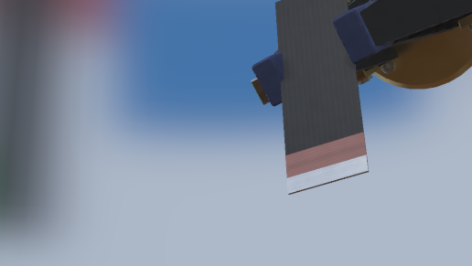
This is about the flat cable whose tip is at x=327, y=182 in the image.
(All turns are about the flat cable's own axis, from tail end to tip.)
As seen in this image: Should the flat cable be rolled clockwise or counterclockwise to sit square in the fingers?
Counterclockwise
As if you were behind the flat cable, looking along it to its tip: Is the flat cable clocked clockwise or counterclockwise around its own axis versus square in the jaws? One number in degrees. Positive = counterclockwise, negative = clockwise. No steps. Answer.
13
